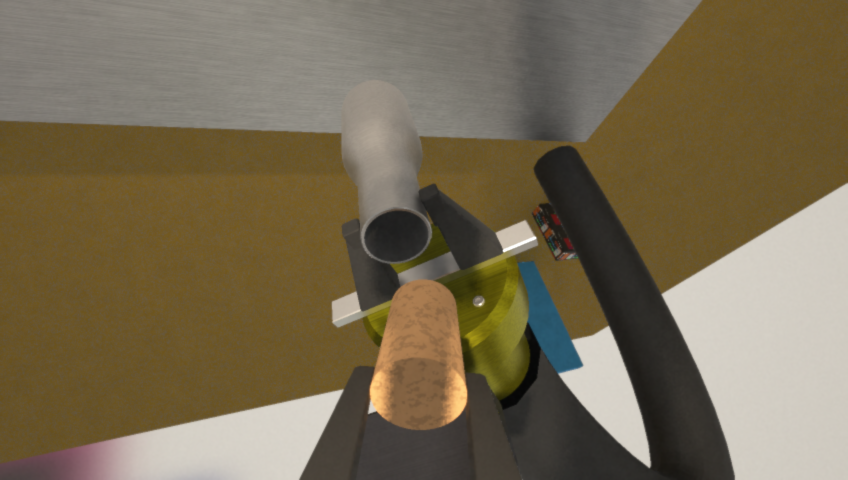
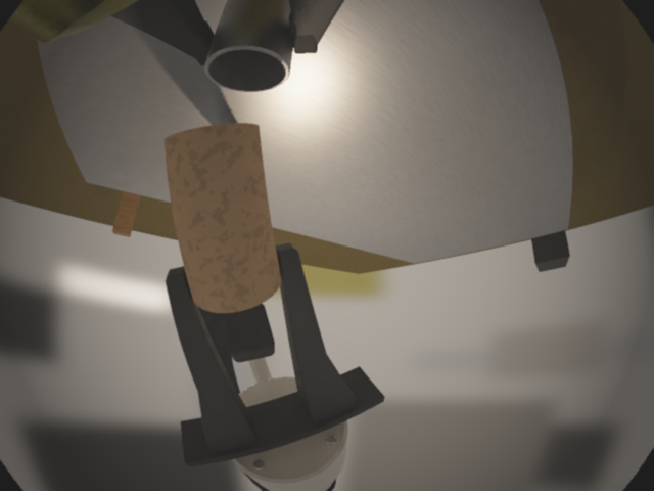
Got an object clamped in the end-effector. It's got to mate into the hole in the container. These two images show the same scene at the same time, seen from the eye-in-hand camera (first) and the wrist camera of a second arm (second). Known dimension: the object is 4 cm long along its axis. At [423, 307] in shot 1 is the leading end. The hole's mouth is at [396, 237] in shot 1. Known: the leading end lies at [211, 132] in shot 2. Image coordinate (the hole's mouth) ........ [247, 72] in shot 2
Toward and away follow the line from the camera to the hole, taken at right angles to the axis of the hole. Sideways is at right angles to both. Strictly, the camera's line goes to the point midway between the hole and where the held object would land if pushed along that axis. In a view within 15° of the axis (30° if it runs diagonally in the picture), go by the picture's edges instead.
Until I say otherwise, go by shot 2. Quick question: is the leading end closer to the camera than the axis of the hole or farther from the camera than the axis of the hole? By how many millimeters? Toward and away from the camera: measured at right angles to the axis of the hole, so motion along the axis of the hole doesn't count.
Closer, 12 mm
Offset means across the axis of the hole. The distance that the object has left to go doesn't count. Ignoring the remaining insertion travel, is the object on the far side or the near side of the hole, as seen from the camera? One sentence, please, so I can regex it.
It is on the near side.
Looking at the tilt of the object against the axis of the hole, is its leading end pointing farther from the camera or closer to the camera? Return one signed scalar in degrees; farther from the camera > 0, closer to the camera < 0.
-12.8
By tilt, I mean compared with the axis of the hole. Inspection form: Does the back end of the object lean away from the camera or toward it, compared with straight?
The back end leans 12.8° away from the camera.
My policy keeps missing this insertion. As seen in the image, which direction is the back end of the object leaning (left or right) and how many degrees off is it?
Right, 11.3 degrees
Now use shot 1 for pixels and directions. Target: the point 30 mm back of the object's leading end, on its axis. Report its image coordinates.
[419, 369]
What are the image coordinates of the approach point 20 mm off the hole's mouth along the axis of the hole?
[402, 273]
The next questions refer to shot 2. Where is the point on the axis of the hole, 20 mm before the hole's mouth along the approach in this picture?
[238, 130]
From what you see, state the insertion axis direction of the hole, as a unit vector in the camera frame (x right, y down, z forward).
[0.04, -0.99, -0.11]
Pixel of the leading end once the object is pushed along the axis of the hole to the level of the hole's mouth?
[228, 48]
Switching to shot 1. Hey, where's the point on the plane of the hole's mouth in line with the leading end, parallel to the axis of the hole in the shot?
[413, 259]
